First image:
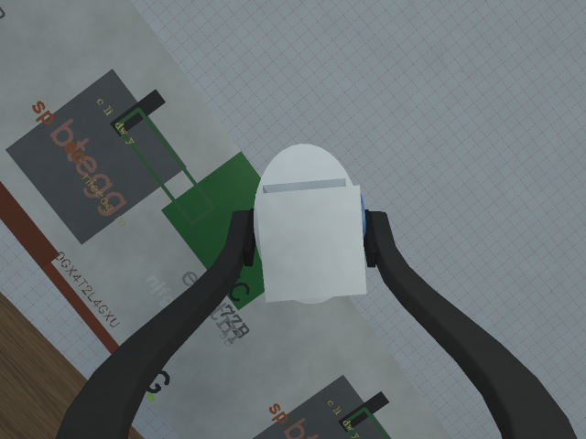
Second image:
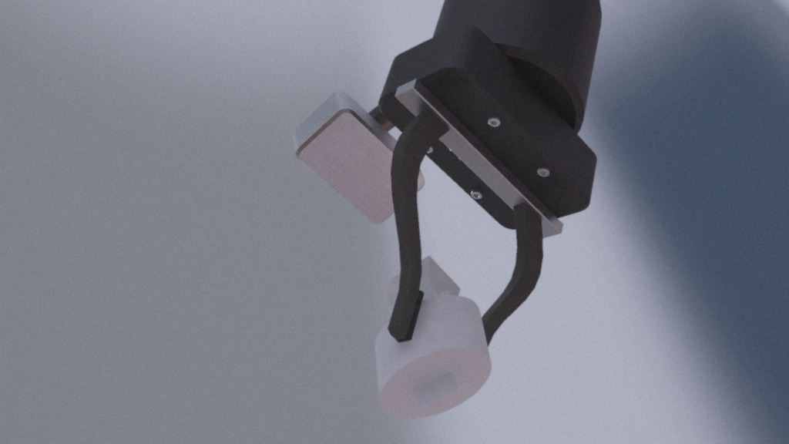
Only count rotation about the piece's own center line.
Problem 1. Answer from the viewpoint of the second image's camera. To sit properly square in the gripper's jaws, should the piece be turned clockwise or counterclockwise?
counterclockwise
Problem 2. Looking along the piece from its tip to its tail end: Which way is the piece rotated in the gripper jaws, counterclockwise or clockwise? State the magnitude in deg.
clockwise, 5.2°
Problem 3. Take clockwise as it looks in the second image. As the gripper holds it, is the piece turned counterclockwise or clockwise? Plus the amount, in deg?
clockwise, 5.2°
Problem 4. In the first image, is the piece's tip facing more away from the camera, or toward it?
away
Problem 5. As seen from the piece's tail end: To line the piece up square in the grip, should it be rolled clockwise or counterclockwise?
clockwise
